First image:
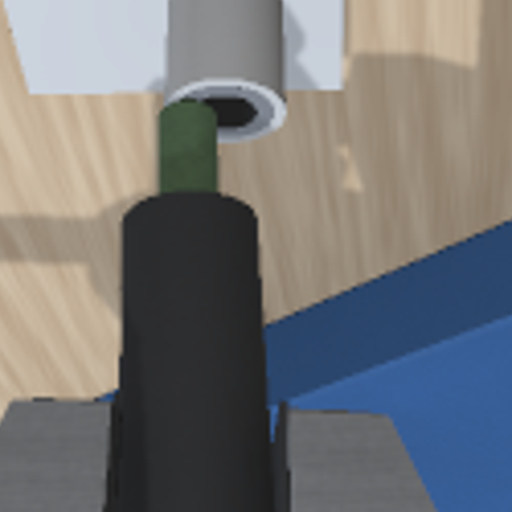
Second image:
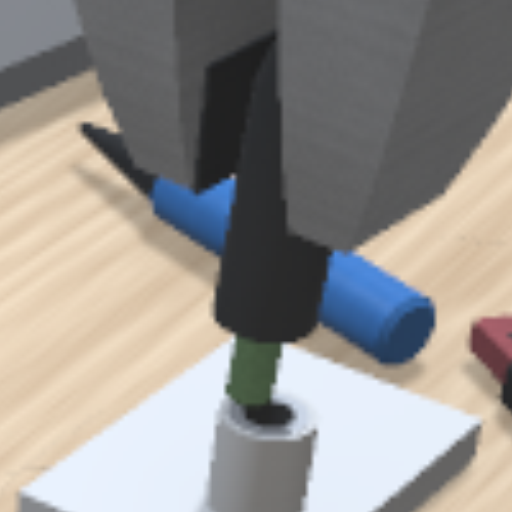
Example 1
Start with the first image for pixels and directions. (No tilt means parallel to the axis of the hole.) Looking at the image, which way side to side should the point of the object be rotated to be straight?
Right
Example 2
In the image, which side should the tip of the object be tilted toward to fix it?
Right
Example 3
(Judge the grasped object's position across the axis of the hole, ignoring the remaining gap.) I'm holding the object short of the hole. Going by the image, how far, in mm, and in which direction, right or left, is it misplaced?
3.6 mm, left
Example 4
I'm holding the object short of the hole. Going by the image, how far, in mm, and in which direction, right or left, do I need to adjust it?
3.6 mm, right
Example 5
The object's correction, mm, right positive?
3.6 mm
